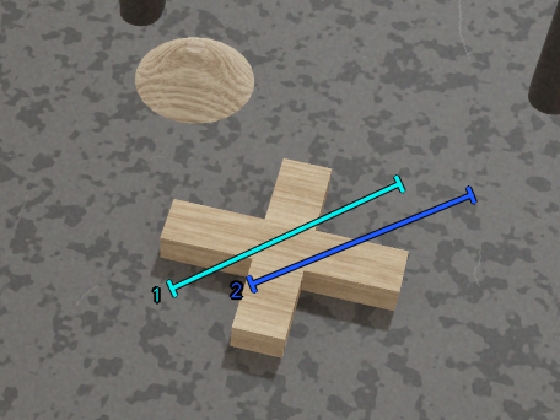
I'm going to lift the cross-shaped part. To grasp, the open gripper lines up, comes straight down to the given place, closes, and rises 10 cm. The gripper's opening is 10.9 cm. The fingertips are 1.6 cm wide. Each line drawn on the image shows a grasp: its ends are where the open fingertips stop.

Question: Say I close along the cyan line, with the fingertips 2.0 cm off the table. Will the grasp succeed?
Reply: No.
